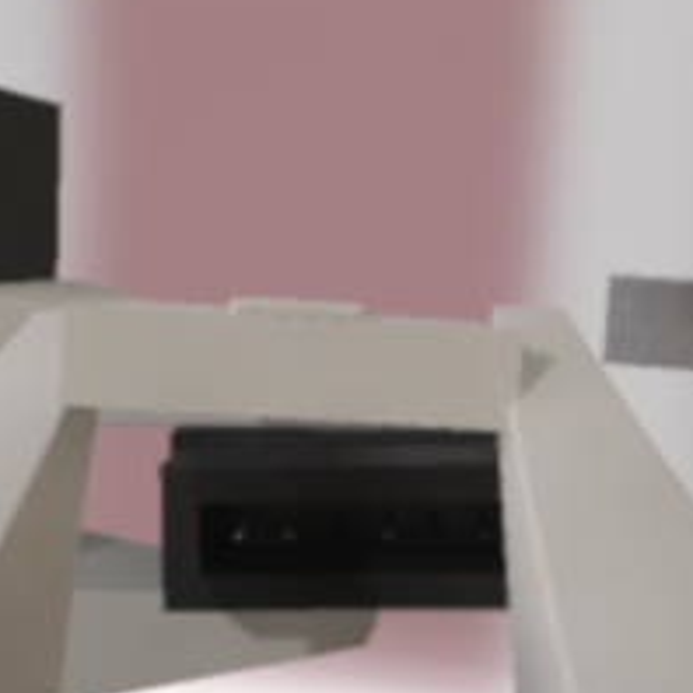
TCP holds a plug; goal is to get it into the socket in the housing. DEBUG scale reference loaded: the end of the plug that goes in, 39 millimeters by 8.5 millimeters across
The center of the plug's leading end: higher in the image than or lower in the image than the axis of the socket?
higher
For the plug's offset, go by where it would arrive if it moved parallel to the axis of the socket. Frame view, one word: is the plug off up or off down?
up
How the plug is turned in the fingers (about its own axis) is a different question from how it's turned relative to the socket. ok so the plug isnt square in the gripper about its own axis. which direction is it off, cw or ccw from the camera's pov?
cw
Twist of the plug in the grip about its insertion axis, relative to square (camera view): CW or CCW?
CW
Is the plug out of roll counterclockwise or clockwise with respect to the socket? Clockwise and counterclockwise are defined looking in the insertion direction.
clockwise
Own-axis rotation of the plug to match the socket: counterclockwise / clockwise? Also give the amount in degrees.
4° counterclockwise
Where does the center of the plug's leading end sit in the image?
(302, 347)
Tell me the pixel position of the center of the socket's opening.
(362, 538)
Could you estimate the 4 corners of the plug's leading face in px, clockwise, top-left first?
(134, 300), (472, 321), (467, 394), (129, 374)
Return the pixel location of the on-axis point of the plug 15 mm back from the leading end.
(298, 356)
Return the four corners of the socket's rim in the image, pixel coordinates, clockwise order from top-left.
(197, 503), (527, 500), (527, 573), (199, 575)
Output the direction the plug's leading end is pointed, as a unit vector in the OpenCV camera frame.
[-0.05, 0.00, 1.00]
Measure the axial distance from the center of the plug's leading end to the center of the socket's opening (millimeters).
3.3
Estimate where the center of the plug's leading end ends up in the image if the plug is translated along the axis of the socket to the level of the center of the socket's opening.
(304, 345)
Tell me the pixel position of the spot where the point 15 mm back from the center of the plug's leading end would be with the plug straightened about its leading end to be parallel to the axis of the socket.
(290, 361)
